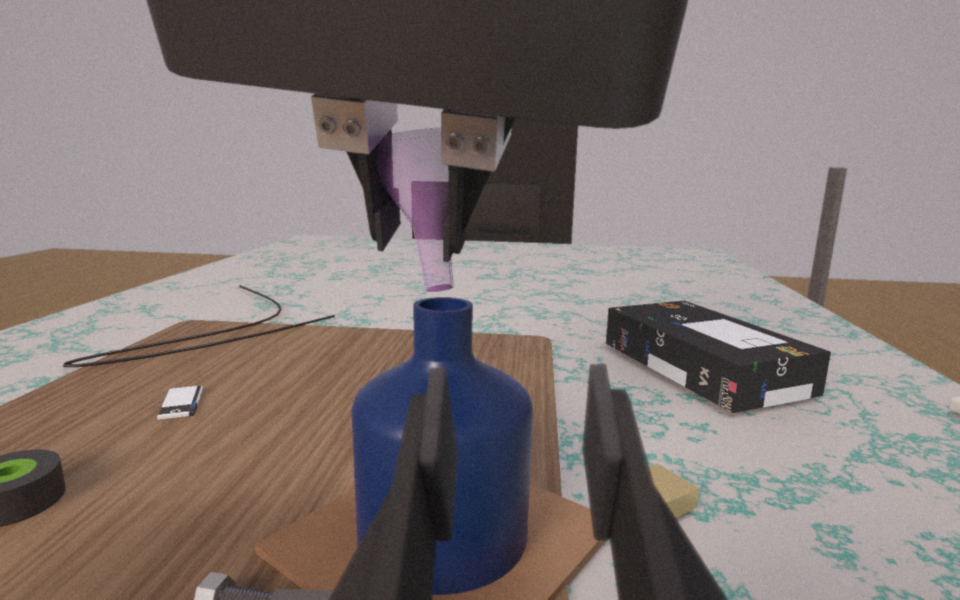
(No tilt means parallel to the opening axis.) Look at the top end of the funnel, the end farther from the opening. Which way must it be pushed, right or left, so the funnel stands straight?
Right
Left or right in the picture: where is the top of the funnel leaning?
Left
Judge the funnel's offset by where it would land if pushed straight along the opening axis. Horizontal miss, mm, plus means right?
-1.2 mm
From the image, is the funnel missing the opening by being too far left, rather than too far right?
Yes
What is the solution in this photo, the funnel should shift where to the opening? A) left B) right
B
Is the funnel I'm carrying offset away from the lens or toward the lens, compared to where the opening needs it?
It's offset away from the lens.
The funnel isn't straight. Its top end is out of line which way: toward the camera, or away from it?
away
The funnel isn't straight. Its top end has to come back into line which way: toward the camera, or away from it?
toward
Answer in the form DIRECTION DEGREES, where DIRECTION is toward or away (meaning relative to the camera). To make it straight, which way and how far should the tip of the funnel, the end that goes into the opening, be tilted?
away 3
